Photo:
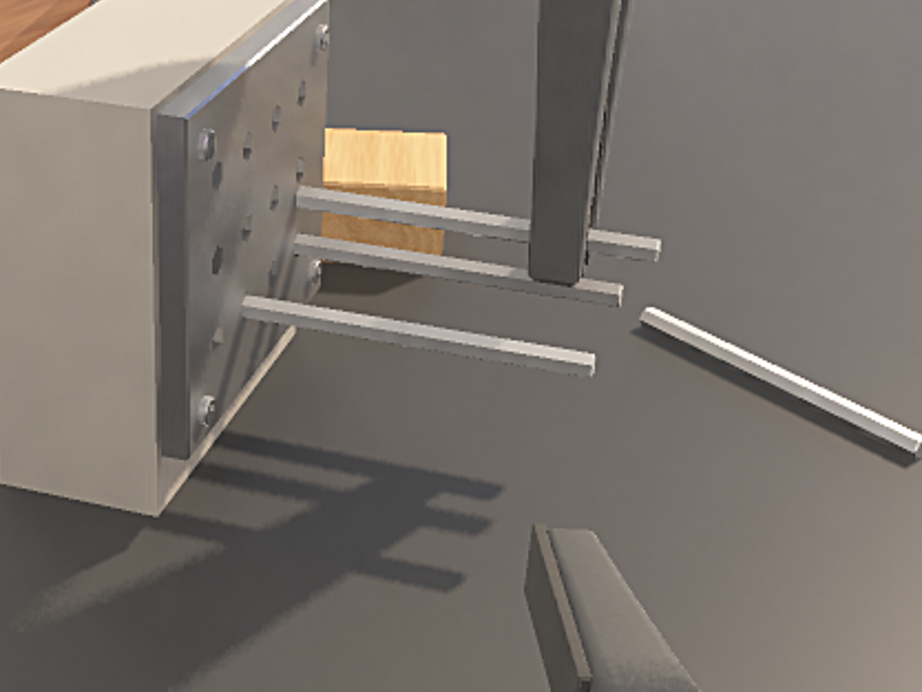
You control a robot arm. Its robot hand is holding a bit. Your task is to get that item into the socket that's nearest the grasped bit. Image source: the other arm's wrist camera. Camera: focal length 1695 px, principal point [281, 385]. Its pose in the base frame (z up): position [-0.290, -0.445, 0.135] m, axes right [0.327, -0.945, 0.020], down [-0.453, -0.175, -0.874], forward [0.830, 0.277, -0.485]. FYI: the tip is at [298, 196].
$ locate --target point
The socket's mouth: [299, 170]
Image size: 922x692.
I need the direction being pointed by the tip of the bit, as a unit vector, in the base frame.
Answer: [0.00, 1.00, 0.00]
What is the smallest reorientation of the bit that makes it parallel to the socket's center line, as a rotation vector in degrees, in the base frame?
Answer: [0, 0, 0]
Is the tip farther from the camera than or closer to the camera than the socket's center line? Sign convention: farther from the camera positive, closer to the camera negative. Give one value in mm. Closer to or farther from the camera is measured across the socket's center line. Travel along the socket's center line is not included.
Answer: +0.8
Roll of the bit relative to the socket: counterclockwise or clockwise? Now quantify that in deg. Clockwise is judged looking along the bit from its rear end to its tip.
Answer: Unclear from this view: somewhere between 14 degrees clockwise and 28 degrees counterclockwise. A closer look or another angle would help.
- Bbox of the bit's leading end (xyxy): [294, 185, 301, 207]
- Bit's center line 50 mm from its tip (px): [616, 245]
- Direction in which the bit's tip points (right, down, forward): [-0.94, -0.18, 0.28]
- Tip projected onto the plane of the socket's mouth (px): [297, 196]
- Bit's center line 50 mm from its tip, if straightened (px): [616, 245]
